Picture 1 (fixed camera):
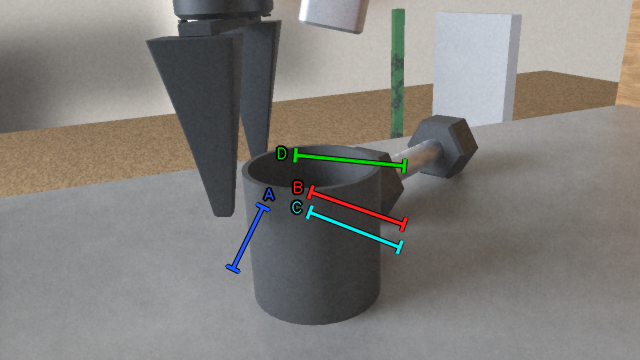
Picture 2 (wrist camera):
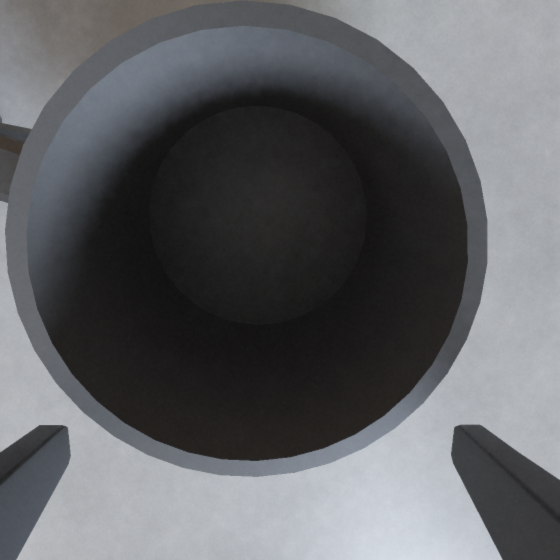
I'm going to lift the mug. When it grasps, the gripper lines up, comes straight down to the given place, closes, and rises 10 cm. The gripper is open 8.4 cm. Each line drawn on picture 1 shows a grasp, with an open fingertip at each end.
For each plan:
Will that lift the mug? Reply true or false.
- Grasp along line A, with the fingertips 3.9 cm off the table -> false
